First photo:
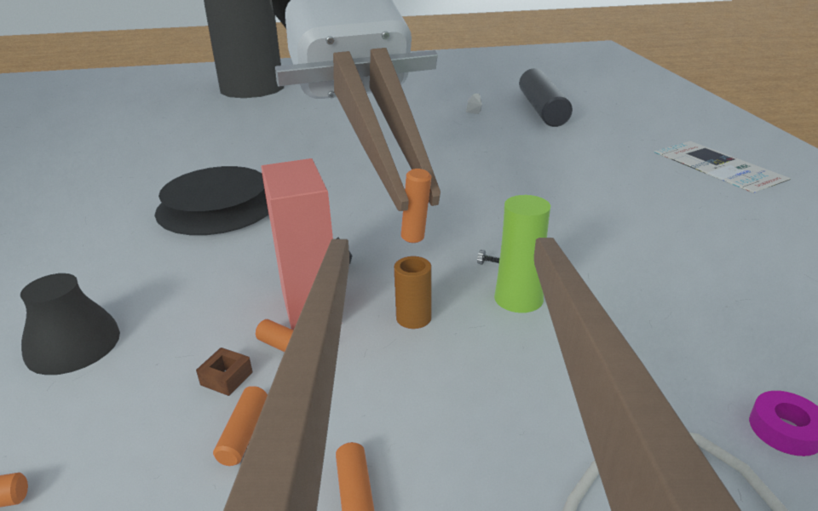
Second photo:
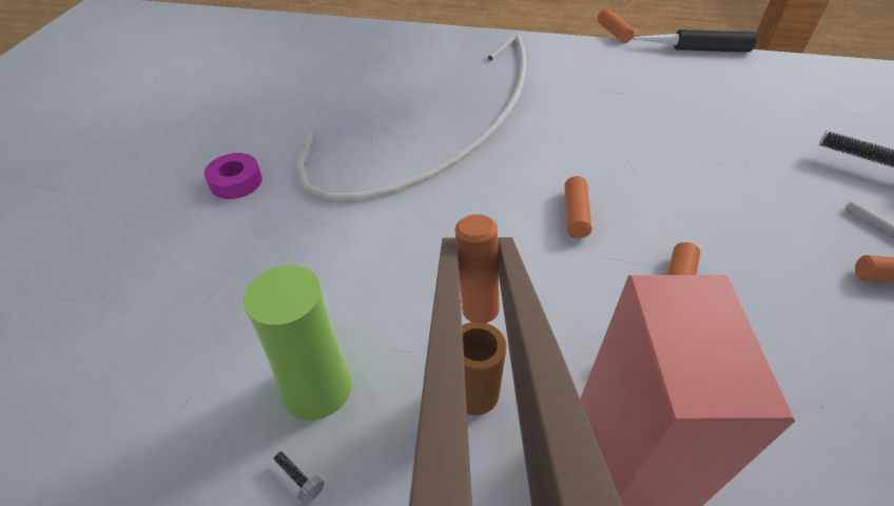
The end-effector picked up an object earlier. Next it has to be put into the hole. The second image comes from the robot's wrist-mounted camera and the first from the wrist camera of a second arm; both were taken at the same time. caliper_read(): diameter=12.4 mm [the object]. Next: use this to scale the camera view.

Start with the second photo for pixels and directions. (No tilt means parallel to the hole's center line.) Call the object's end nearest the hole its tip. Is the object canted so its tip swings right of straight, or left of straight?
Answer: Right
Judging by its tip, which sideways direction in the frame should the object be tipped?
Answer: Left
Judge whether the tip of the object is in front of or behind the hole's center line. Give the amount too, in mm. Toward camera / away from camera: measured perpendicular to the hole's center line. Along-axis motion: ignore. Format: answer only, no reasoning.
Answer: Behind, 1.2 mm
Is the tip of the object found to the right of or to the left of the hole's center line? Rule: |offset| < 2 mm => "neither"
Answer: neither
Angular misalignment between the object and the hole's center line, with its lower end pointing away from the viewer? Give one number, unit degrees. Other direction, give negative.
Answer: -5
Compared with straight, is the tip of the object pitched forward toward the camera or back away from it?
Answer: The tip is pitched forward toward the camera.
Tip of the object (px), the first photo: x=412, y=237
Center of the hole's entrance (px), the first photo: x=412, y=265
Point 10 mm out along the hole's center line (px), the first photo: x=412, y=249
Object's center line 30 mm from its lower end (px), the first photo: x=417, y=187
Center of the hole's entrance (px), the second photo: x=478, y=344
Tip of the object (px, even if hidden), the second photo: x=480, y=312
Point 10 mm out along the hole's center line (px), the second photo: x=479, y=328
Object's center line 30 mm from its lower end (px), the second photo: x=477, y=245
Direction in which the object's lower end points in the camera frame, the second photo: [0.08, 0.74, 0.67]
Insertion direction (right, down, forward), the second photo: [0.00, 0.67, 0.74]
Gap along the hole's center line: 18.1 mm
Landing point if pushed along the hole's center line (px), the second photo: x=478, y=341
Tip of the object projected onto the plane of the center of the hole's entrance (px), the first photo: x=413, y=266
